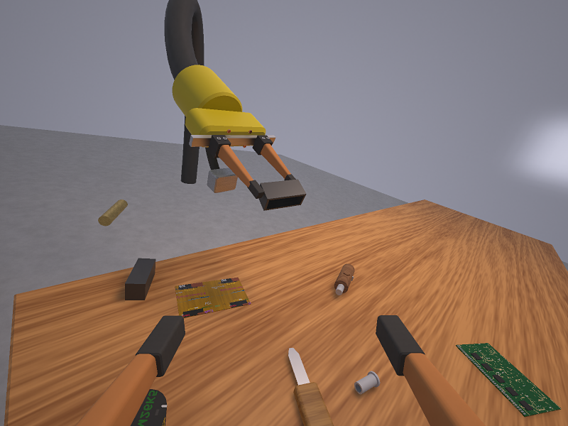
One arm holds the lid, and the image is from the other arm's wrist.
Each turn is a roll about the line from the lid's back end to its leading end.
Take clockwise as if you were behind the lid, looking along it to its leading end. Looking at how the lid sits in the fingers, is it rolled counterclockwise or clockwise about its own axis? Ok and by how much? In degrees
12° clockwise

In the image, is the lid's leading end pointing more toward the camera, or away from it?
toward
